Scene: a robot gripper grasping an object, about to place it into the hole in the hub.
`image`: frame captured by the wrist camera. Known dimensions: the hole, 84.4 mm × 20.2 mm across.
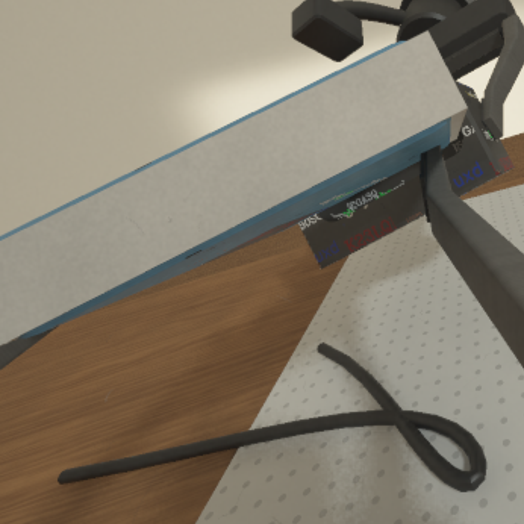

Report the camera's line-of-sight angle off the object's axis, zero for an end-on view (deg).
12.4°

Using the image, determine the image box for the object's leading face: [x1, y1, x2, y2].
[258, 115, 449, 228]

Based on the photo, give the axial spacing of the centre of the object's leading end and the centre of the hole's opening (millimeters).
35.8 mm

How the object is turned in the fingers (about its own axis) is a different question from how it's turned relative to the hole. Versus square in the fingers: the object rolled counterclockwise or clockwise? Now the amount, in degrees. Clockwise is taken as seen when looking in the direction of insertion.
Counterclockwise, 20.5°

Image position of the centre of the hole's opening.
(384,170)

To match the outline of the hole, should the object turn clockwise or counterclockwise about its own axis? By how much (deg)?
Counterclockwise, 0.9°

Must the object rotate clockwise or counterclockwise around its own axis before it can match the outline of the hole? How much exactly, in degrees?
Counterclockwise, 0.9°

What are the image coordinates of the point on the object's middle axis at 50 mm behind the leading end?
(312,175)

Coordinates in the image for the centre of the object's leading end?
(355,170)

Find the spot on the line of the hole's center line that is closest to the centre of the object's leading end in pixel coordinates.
(341,177)

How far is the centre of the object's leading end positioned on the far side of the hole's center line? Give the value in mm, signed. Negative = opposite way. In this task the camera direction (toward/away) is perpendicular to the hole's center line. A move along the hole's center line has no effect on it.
-6.5

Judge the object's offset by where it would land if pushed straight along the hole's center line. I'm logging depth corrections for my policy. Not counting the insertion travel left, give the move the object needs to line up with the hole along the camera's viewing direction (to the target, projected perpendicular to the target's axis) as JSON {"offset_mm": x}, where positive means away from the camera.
{"offset_mm": 6.5}

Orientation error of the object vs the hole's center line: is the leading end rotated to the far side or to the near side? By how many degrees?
Far side, 18.3°

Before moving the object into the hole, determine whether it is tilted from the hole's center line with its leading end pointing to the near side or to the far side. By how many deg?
Far side, 18.3°

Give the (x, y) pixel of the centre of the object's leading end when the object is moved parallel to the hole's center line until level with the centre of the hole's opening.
(396,164)
